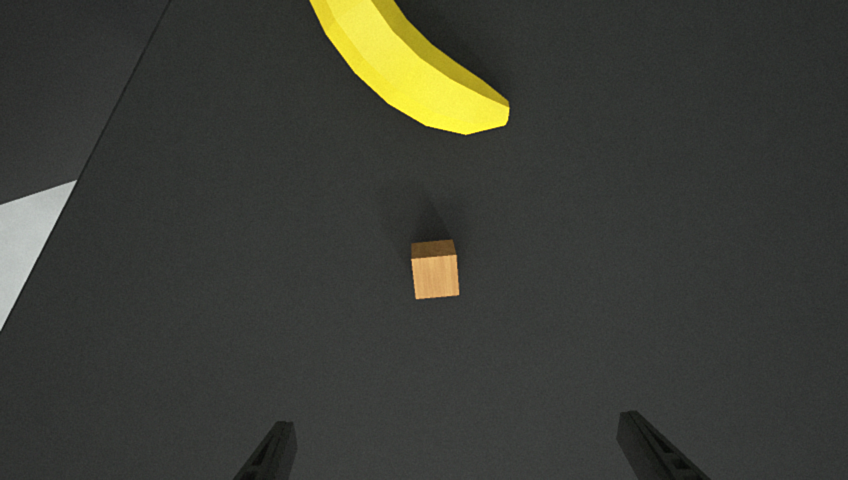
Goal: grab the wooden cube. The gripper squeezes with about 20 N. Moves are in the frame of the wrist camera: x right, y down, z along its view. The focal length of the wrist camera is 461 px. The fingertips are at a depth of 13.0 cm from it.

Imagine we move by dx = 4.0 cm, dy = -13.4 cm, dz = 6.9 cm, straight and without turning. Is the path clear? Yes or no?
No
